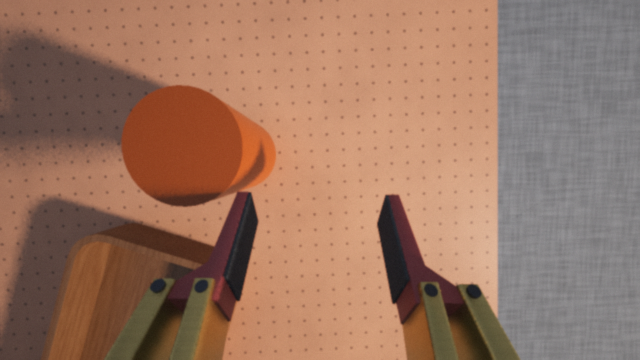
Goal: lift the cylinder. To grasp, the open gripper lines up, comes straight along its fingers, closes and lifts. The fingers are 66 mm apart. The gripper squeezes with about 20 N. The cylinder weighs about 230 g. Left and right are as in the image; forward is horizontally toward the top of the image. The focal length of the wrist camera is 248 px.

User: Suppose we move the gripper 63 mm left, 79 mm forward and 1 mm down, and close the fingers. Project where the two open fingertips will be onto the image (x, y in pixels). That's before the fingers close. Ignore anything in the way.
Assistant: (130, 53) and (259, 56)

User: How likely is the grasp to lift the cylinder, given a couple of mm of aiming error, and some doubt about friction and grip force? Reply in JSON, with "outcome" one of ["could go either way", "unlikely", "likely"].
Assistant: {"outcome": "unlikely"}
